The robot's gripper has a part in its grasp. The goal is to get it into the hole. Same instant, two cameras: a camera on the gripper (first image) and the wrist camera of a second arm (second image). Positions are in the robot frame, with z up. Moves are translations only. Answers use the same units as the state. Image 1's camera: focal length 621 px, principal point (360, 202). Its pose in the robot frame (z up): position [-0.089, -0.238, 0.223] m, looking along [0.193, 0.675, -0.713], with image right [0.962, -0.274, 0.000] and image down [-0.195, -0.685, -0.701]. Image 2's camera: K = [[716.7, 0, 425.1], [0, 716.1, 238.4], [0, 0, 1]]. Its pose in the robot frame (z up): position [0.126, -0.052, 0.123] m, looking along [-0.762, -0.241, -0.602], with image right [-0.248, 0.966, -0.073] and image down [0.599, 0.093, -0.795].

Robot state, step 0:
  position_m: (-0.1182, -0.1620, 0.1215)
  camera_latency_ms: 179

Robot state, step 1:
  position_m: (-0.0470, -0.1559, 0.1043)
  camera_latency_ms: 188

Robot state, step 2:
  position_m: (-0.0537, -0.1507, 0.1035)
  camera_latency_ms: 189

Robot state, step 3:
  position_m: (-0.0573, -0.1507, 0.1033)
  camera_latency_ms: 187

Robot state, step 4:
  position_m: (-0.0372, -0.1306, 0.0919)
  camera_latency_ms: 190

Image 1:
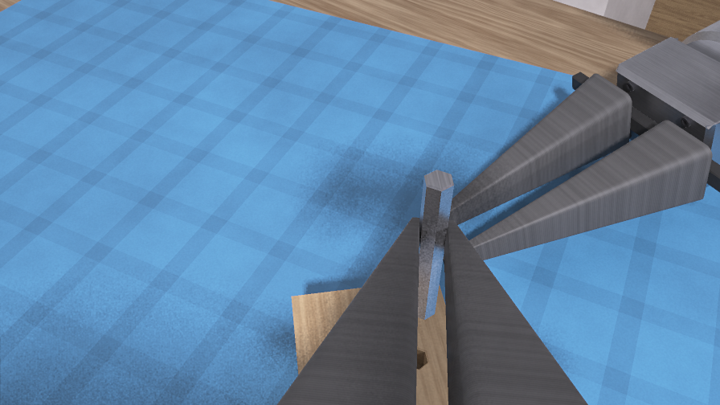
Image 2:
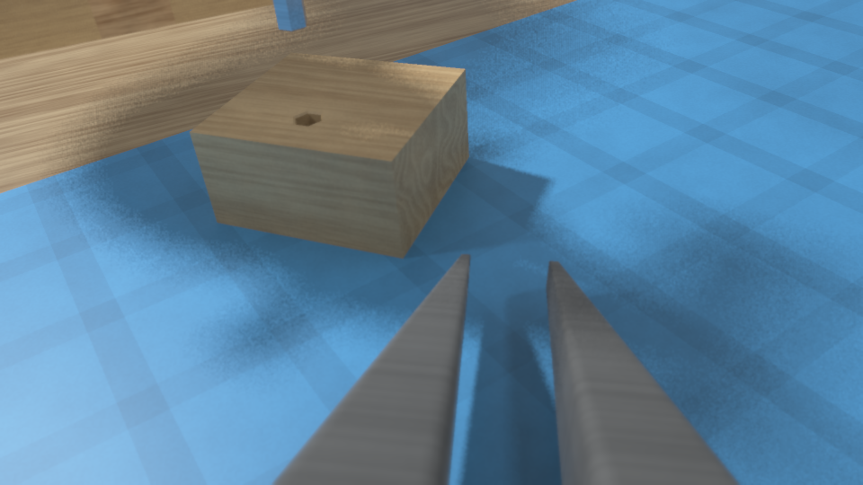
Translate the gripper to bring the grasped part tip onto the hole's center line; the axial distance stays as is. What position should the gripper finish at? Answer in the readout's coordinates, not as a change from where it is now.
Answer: (-0.0379, -0.1318, 0.0919)
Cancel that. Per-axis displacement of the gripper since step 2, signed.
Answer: (0.0165, 0.0201, -0.0116)
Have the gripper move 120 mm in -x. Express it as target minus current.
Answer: (-0.1200, 0.0000, 0.0000)
